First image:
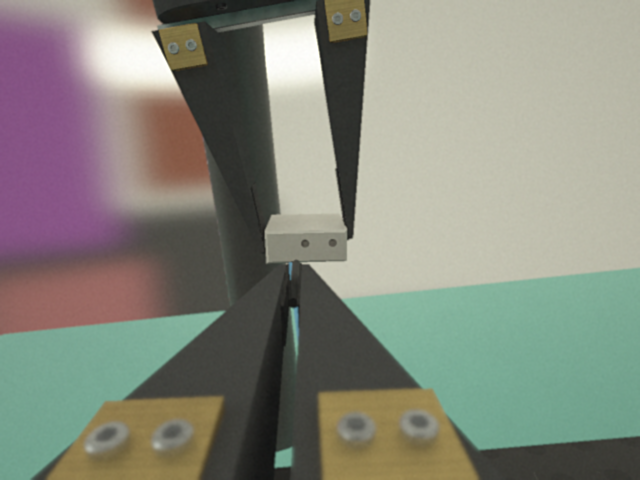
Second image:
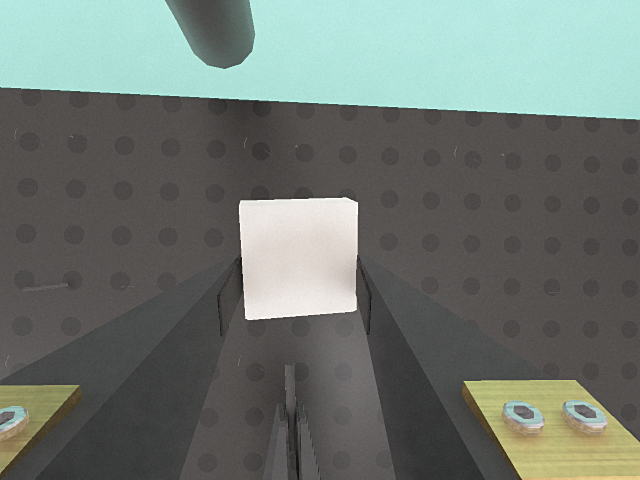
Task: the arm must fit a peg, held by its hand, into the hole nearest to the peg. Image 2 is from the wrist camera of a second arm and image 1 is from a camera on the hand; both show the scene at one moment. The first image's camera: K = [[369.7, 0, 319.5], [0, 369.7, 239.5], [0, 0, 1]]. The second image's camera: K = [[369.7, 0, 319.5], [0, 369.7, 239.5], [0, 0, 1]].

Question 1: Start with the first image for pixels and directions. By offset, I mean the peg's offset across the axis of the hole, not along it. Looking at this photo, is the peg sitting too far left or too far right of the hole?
It's sitting too far left.

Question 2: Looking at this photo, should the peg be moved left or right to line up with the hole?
It should be moved right.

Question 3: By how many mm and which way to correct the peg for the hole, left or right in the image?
4.2 mm right

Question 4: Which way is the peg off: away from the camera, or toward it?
away

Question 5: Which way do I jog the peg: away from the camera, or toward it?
toward
